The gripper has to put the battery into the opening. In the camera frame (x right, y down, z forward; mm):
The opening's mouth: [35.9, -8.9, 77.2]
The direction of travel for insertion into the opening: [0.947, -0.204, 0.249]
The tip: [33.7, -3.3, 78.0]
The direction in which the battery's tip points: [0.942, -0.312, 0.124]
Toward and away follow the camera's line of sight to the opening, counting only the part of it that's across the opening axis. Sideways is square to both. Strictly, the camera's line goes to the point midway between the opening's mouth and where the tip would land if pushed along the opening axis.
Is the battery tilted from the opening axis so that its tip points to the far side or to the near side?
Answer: Near side
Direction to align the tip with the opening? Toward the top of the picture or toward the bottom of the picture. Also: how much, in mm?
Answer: Up, 4.9 mm
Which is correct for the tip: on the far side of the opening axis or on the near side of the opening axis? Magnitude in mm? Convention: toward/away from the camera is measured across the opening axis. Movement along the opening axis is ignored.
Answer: Far side, 1.7 mm
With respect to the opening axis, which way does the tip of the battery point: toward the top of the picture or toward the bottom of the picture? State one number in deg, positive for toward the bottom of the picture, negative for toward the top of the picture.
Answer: -6
